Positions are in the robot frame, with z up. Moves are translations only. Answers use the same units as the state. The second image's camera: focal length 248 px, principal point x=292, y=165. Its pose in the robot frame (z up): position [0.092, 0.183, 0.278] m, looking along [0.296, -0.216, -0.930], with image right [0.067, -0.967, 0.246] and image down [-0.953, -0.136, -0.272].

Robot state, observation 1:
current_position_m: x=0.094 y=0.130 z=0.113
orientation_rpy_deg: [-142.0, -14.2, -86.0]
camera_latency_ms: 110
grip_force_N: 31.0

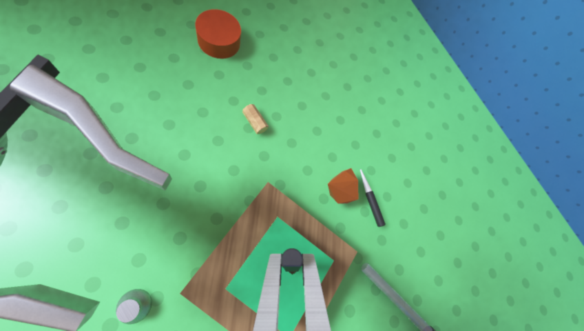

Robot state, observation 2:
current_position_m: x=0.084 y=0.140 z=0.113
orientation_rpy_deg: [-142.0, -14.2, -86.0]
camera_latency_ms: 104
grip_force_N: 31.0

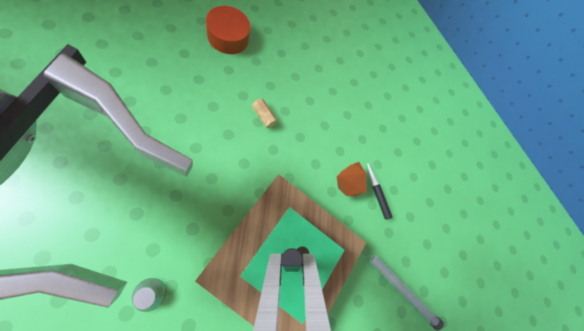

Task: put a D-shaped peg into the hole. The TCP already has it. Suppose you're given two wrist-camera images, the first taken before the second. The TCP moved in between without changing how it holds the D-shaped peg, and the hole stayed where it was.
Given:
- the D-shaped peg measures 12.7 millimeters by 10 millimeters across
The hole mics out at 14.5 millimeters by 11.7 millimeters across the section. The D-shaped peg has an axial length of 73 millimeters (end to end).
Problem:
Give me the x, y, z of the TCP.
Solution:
x=0.084 y=0.140 z=0.113
